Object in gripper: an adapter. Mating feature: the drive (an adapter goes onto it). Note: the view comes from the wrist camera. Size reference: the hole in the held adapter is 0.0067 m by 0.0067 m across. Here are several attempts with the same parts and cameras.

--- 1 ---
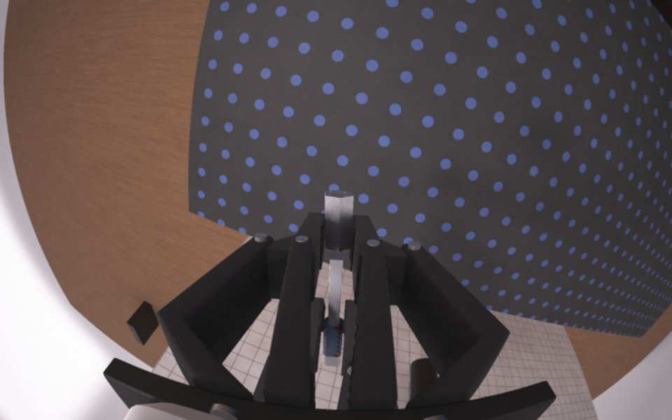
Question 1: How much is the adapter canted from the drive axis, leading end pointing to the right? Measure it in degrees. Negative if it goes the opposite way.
1.1
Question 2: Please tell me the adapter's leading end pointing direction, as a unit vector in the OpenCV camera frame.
[-0.02, 0.95, 0.32]

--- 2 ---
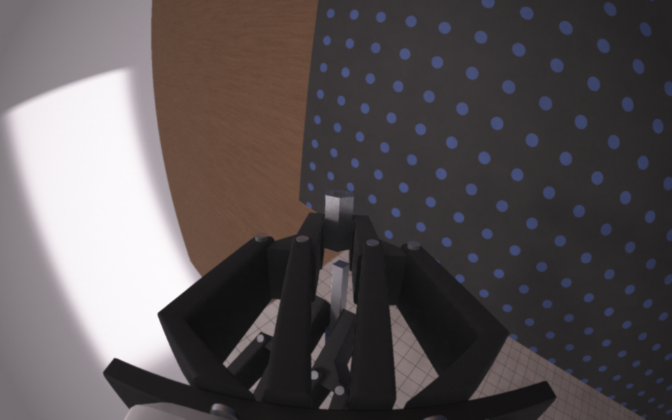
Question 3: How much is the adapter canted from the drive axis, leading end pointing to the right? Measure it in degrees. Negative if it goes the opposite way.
0.0
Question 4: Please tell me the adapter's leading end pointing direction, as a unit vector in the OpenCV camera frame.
[-0.05, 0.95, 0.32]

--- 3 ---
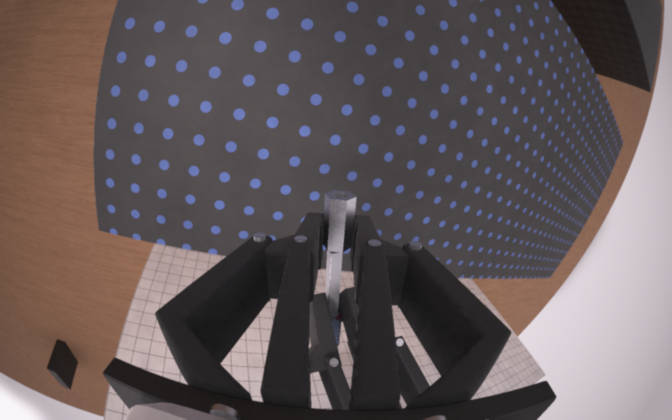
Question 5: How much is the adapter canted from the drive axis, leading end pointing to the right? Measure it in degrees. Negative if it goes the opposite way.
-0.5
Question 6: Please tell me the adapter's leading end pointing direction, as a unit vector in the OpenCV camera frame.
[-0.06, 0.92, 0.39]

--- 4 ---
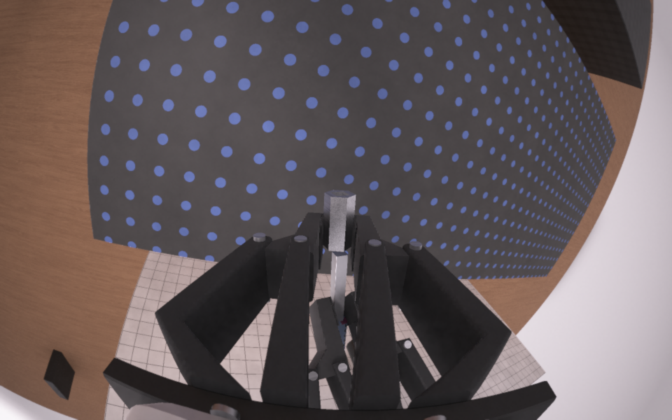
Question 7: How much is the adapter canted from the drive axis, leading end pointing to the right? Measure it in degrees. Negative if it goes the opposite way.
-0.4
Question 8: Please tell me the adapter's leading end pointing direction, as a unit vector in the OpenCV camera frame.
[-0.05, 0.95, 0.32]

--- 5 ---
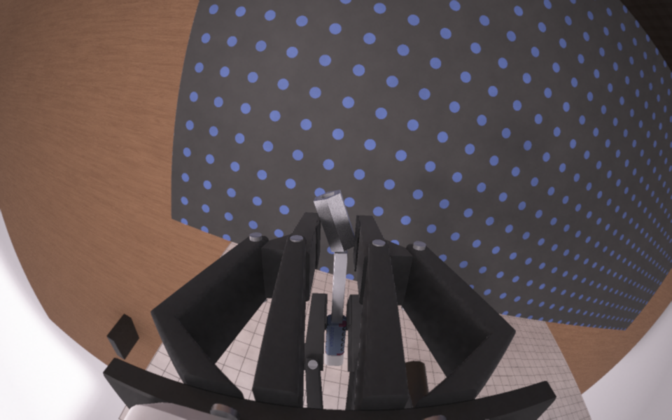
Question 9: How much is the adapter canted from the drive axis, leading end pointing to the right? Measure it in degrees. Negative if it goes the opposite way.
20.3
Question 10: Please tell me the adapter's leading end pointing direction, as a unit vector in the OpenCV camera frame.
[0.30, 0.91, 0.27]

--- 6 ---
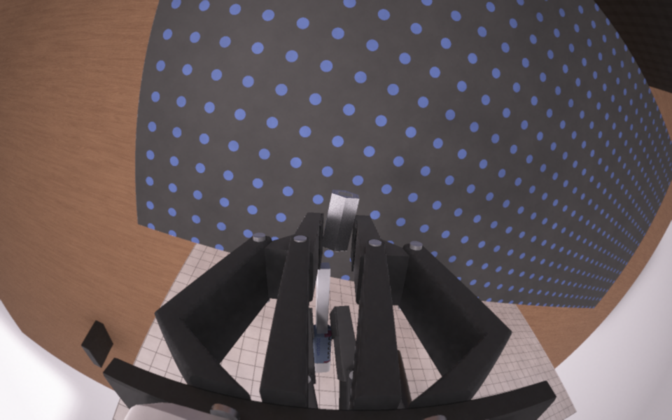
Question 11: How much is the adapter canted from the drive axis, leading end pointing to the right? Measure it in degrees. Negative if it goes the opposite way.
-8.4
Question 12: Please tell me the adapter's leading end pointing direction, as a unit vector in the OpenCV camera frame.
[-0.19, 0.94, 0.29]

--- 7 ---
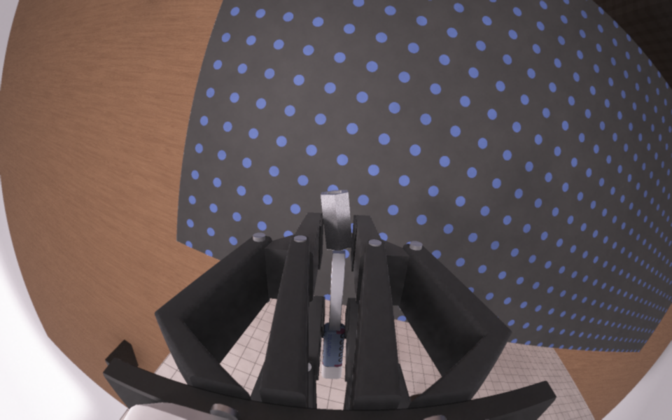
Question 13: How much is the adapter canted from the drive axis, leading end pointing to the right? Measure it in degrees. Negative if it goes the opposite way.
8.1
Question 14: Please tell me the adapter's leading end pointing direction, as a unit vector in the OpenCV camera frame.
[0.09, 0.97, 0.22]

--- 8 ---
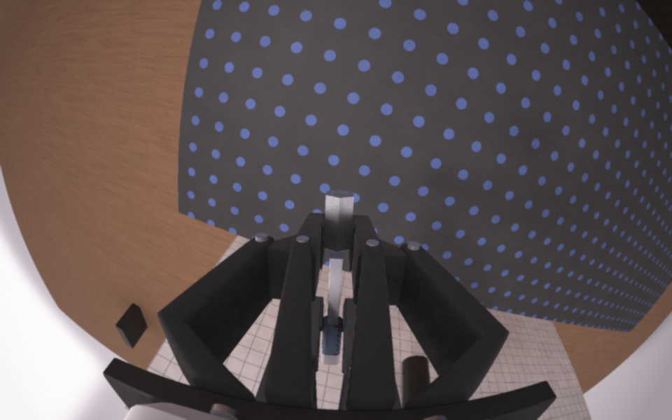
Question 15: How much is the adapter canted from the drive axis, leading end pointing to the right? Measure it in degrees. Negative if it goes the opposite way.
0.0
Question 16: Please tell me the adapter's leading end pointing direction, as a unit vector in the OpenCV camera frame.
[-0.05, 0.95, 0.32]
